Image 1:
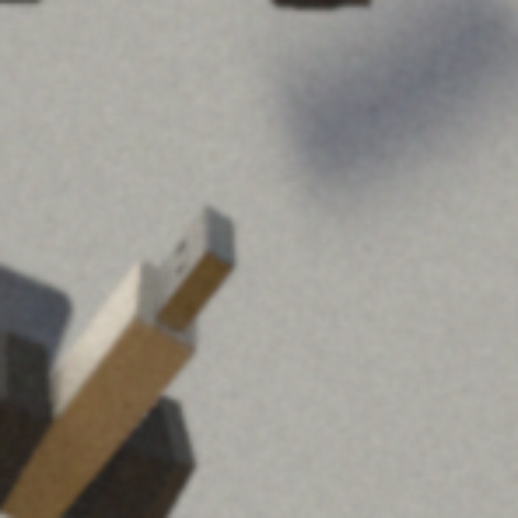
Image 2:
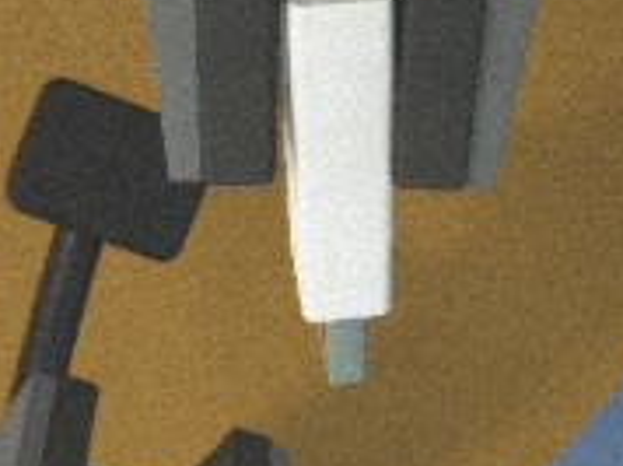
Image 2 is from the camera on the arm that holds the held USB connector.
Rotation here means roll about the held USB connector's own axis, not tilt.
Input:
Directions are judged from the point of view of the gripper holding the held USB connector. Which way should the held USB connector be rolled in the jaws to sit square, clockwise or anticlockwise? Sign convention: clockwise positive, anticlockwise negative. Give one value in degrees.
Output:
6.5
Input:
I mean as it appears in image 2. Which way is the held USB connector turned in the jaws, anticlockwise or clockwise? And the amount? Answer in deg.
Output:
anticlockwise, 6.5 degrees
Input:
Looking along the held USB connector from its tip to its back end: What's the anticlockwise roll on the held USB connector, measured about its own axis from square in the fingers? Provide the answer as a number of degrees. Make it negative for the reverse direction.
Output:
-6.5
